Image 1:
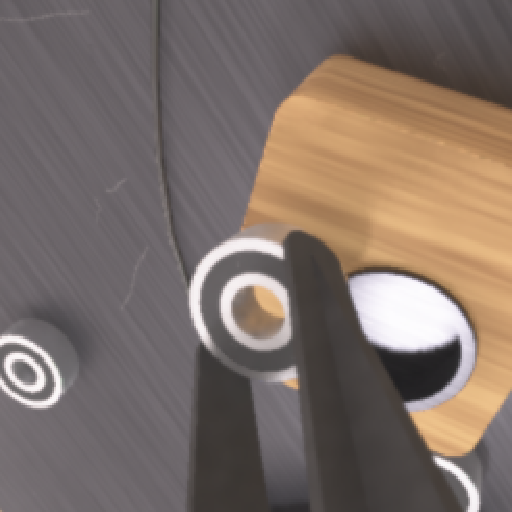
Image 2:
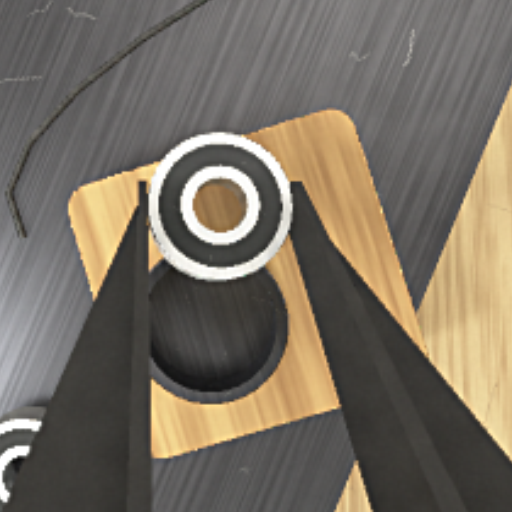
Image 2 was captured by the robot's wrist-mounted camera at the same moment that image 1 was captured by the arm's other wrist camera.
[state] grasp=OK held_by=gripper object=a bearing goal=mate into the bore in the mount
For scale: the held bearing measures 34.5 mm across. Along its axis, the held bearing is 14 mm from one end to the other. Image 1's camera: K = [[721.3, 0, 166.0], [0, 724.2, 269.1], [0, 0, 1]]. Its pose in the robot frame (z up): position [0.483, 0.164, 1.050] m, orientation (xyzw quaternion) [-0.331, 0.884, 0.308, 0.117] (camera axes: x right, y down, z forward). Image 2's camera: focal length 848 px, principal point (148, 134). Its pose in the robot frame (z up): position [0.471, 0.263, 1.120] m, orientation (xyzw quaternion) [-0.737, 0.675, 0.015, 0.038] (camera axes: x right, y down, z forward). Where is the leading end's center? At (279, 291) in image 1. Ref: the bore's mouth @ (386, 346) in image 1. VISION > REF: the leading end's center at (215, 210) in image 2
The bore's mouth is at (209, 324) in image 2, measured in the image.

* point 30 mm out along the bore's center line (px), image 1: (363, 421)
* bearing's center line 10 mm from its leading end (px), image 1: (263, 306)
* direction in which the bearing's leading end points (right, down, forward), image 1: [0.49, -0.31, 0.81]
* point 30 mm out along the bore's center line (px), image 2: (208, 349)
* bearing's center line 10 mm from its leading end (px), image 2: (218, 206)
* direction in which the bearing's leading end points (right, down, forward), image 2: [-0.01, 0.19, 0.98]
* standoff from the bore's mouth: 11.6 mm
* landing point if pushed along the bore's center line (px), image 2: (214, 208)
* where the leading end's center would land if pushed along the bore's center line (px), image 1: (292, 269)
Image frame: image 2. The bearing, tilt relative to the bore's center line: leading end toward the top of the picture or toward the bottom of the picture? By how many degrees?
9° down
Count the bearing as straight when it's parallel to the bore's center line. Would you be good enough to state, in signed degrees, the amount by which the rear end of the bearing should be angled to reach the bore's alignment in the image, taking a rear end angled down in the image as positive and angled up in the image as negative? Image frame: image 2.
+9°
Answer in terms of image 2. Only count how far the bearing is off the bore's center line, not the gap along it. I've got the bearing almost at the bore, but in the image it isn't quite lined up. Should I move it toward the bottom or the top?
bottom
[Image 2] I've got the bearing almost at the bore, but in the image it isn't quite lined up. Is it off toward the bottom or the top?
top
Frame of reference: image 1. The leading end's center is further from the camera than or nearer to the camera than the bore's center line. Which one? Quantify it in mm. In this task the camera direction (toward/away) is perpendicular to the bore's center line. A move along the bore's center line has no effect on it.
10.3 mm nearer
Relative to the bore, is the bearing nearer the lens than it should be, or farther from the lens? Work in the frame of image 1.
Nearer
